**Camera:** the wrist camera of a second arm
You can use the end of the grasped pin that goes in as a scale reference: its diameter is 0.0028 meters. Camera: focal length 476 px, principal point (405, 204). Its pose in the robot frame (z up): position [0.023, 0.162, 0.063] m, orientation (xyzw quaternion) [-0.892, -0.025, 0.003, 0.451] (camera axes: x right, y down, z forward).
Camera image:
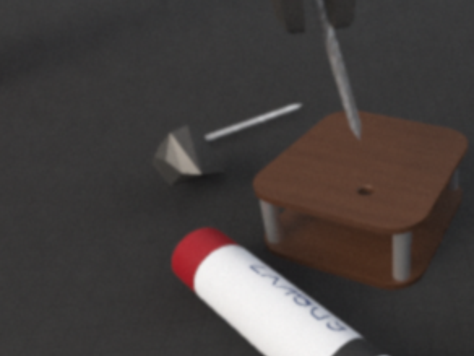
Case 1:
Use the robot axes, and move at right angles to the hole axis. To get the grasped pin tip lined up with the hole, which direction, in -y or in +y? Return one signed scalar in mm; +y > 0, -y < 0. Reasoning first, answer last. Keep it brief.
Move right ≈ 1.0 mm, along [0.99, 0.14, 0.00]
Move away from the camera ≈ 3.3 mm, along [-0.14, 0.99, 0.00]
y: 1.0 × 0.14 + 3.3 × 0.99 = 3.4 mm
Answer: 3.4

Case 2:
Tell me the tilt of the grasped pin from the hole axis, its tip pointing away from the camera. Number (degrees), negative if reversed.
4

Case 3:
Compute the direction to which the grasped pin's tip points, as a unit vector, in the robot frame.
[0.20, 0.10, -0.98]

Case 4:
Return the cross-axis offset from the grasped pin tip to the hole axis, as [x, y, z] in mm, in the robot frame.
[0.5, 3.5, 0.0]

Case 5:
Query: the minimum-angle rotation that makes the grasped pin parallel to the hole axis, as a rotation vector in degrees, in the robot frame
[-6, 11, 0]

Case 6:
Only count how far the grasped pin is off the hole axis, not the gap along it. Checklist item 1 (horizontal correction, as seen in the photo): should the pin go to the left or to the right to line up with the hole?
Right

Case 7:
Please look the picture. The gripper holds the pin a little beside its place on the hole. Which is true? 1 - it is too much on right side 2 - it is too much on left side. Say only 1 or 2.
2

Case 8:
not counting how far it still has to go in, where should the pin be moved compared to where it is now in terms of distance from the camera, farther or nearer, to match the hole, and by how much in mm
farther, 3.3 mm

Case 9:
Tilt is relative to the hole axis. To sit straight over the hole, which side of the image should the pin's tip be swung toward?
Left
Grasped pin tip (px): (359, 139)
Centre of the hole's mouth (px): (365, 190)
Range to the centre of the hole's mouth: 13.9 cm
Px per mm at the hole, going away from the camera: 2.0
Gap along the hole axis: 18.4 mm
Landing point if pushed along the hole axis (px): (362, 197)
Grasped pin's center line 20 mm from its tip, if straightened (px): (356, 64)
